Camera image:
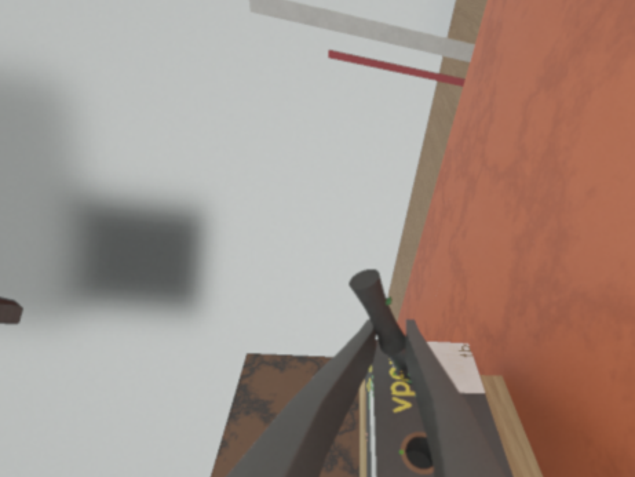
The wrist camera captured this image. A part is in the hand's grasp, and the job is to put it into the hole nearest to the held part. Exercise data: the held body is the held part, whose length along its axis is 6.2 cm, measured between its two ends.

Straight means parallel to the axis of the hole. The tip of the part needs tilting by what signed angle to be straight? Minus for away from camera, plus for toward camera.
+8°
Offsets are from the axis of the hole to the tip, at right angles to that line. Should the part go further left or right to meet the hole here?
right
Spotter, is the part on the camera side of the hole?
No
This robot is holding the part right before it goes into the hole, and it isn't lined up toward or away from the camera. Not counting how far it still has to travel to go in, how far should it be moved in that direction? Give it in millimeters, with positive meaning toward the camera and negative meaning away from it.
+3 mm
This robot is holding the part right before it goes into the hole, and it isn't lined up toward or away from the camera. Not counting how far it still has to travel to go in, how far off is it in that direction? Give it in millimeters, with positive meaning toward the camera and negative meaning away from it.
-3 mm
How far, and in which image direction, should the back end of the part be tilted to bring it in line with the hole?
26° to the right
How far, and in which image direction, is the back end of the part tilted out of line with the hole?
26° to the left
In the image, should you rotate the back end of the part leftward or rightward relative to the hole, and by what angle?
Rightward, 26°
